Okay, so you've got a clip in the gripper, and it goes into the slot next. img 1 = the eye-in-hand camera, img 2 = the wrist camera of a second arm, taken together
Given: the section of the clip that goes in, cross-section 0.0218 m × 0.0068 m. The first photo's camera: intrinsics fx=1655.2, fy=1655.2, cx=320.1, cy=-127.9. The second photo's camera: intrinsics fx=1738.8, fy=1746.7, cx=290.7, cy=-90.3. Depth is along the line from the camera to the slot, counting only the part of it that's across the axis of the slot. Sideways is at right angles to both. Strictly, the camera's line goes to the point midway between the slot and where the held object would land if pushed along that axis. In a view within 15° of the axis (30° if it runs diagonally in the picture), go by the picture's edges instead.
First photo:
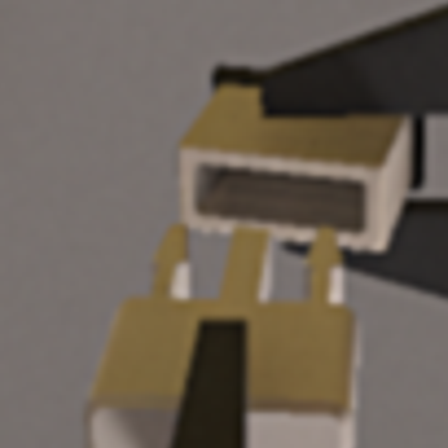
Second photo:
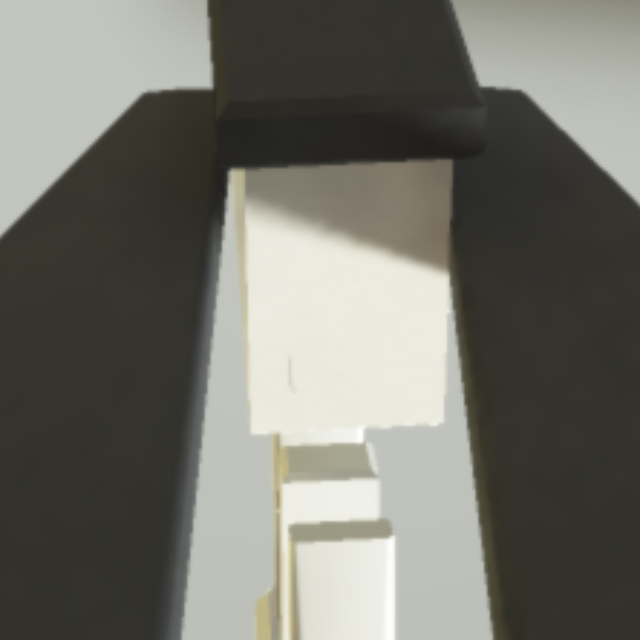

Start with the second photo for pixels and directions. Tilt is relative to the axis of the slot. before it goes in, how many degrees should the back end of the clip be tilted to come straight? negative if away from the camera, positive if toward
-10°
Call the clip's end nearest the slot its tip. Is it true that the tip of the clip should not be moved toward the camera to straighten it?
No
